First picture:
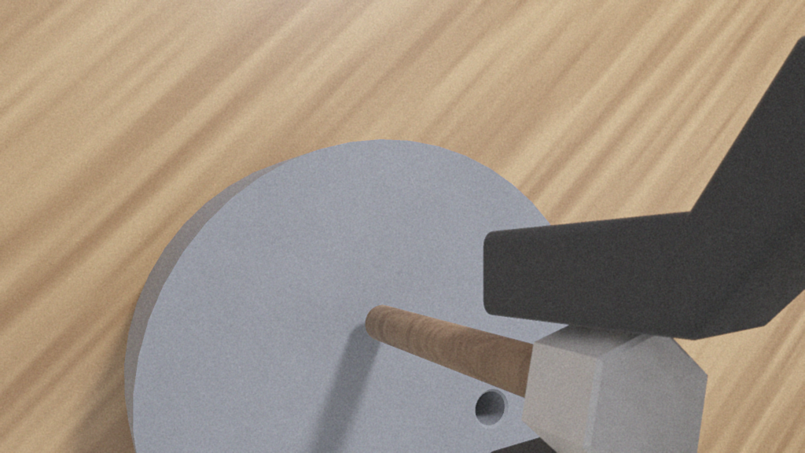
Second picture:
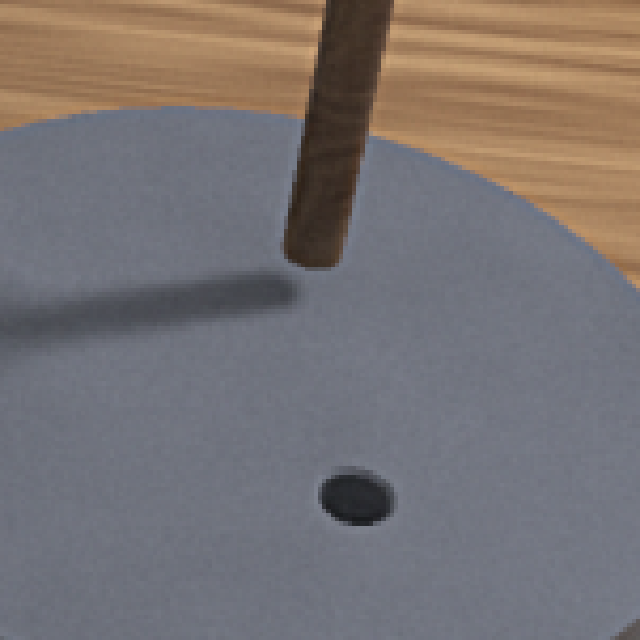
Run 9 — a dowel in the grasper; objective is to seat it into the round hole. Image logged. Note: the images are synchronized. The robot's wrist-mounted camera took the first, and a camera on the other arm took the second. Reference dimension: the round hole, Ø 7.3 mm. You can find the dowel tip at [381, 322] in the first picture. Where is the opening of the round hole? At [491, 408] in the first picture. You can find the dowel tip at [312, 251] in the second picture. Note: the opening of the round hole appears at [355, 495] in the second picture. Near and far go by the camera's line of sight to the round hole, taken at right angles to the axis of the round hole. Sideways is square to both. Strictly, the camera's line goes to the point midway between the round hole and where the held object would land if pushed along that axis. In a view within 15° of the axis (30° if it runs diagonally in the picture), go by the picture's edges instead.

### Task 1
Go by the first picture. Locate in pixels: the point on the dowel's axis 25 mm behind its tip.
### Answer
[441, 342]
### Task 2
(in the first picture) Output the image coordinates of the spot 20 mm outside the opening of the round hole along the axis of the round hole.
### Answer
[546, 433]
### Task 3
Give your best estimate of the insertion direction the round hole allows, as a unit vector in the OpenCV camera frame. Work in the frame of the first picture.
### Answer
[-0.41, 0.00, 0.91]
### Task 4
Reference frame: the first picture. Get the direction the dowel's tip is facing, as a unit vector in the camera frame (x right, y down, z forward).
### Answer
[-0.41, 0.00, 0.91]
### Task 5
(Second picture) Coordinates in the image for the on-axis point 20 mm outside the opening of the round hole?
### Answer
[391, 341]
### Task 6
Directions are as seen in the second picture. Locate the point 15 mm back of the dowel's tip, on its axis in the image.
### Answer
[333, 140]
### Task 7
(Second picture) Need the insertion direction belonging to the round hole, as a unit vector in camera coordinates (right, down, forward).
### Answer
[-0.09, 0.80, 0.60]
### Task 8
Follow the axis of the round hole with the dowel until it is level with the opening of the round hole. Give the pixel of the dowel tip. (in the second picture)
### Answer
[305, 285]
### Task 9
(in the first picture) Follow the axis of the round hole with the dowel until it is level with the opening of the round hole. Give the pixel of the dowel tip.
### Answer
[372, 319]
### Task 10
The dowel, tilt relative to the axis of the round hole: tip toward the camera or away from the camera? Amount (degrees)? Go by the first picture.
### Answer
0°
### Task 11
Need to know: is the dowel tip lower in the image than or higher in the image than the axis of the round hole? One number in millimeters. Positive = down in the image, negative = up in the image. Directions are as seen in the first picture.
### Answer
-7.8
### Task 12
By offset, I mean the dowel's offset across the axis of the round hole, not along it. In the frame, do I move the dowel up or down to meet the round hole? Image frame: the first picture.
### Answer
down
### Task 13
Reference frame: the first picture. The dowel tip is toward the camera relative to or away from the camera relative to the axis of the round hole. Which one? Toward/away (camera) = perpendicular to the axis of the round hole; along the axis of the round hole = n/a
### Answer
toward
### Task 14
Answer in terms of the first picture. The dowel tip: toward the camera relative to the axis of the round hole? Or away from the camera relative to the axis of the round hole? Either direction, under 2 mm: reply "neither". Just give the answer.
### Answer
toward
